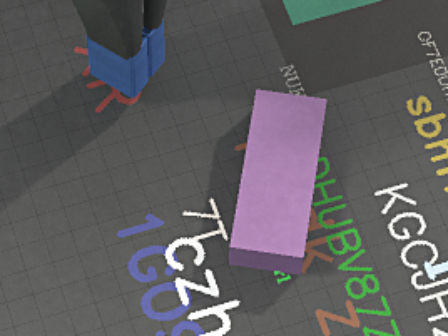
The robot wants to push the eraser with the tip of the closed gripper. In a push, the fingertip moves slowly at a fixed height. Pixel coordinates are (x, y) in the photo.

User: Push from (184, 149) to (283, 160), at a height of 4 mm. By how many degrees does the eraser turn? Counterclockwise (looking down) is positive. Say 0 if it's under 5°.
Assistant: -26
